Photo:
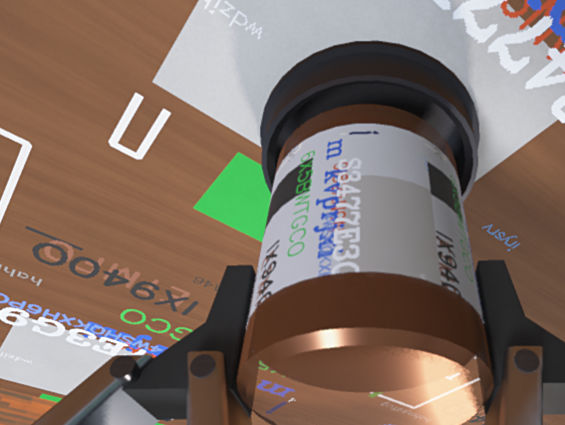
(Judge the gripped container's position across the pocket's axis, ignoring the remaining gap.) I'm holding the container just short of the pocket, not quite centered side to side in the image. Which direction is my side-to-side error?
Leftward.
